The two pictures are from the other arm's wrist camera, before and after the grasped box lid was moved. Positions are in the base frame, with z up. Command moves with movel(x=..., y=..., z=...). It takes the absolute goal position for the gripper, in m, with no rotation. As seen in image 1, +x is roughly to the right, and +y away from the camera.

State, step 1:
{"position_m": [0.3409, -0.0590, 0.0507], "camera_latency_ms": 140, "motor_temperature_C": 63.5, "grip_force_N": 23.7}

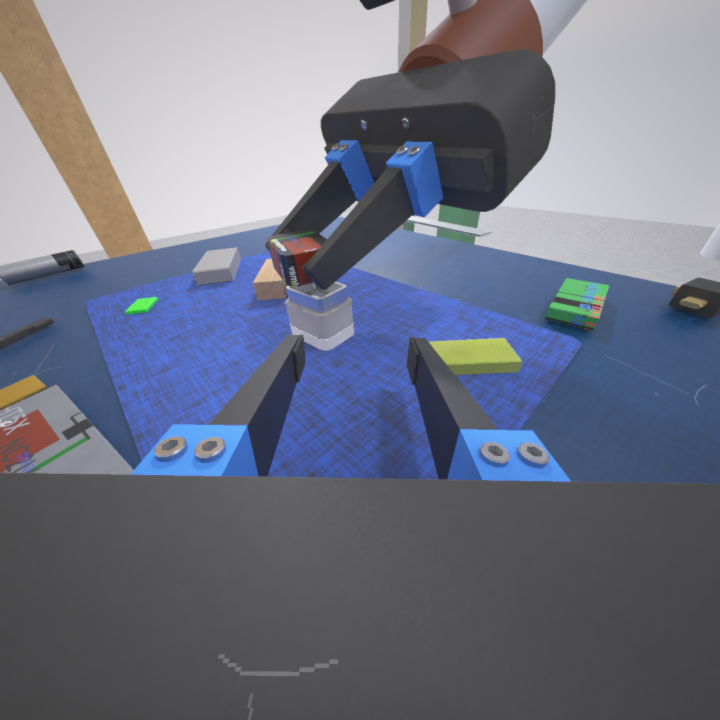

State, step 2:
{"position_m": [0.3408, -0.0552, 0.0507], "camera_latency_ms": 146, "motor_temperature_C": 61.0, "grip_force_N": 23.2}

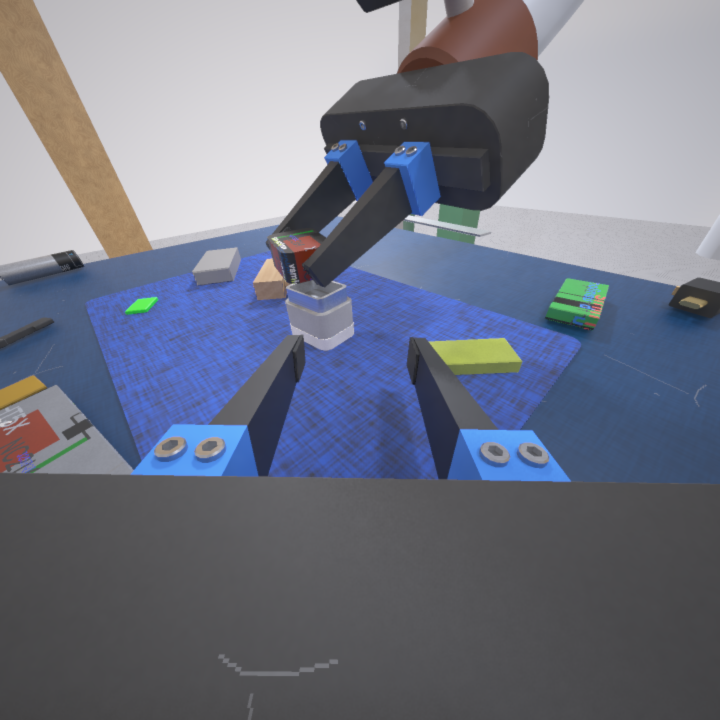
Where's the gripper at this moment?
[0.3408, -0.0552, 0.0507]

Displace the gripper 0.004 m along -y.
movel(x=0.3408, y=-0.0592, z=0.0507)

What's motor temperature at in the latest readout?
61.0 C
